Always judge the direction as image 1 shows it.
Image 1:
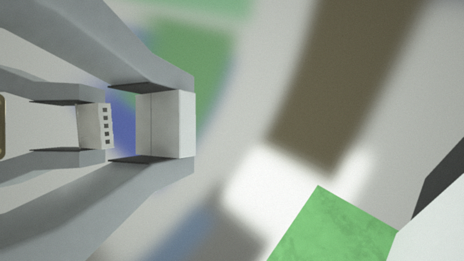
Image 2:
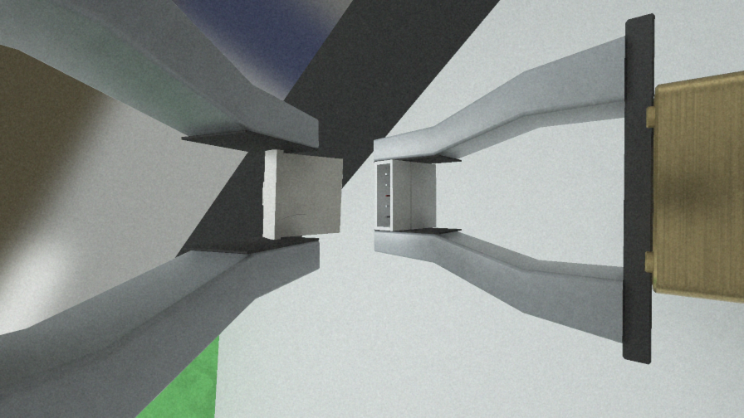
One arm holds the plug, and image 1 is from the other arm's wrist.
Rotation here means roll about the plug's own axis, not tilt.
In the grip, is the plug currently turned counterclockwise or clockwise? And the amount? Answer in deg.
counterclockwise, 5°
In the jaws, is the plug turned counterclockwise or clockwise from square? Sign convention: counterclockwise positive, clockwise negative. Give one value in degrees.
5
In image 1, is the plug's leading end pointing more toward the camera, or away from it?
toward
